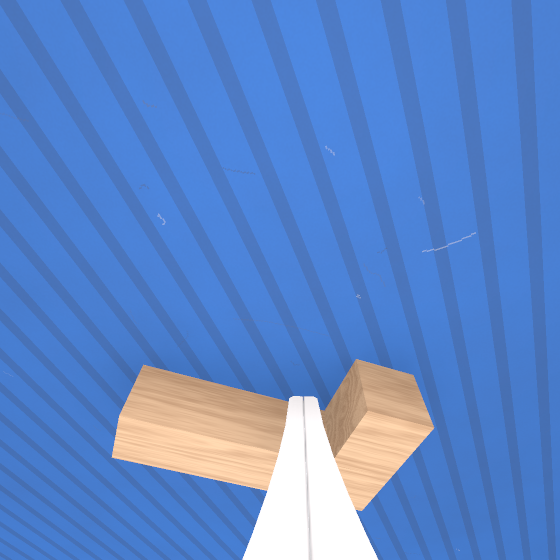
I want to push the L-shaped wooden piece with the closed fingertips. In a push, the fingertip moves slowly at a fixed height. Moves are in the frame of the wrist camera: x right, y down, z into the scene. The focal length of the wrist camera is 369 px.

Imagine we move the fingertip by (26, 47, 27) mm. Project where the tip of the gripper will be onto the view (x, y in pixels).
(353, 480)

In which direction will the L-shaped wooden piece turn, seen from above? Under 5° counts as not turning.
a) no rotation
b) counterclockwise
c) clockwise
c
